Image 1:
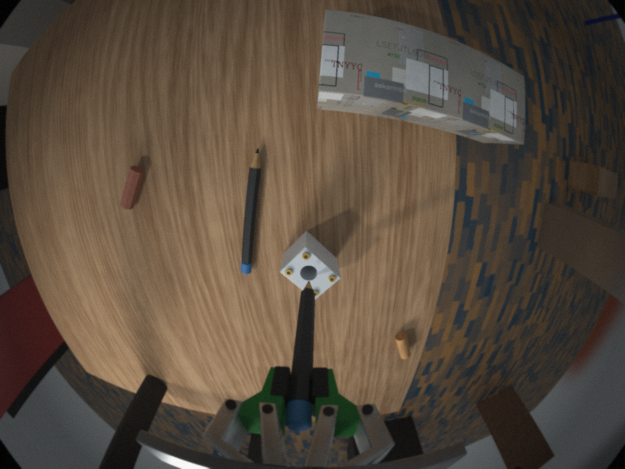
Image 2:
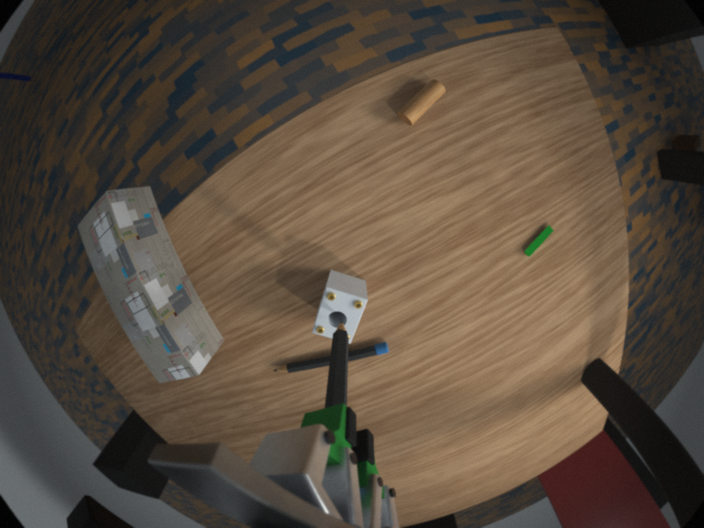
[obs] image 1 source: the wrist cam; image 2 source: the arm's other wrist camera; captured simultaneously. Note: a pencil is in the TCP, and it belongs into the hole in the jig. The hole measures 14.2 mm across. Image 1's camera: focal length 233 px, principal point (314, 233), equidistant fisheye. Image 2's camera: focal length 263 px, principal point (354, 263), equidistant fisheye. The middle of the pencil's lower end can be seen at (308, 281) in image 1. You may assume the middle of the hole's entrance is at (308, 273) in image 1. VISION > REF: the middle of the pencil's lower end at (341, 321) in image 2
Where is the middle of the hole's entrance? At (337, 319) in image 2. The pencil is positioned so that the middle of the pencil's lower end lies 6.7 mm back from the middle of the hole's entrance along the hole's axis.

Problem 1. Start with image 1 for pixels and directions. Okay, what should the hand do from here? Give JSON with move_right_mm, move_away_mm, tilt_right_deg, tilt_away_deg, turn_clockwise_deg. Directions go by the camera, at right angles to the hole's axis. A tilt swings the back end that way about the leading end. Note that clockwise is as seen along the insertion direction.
{"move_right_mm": -0.2, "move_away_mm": -4.1, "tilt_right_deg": 2, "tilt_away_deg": 0, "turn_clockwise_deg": 0}
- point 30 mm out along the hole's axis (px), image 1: (308, 293)
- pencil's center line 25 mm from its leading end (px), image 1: (307, 299)
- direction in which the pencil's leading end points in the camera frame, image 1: [0.02, -0.32, 0.95]
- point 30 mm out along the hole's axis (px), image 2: (334, 342)
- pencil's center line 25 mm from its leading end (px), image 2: (340, 342)
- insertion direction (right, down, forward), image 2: [0.00, -0.29, 0.96]
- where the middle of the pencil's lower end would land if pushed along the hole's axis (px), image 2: (342, 317)
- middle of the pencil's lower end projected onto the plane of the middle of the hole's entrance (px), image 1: (308, 277)
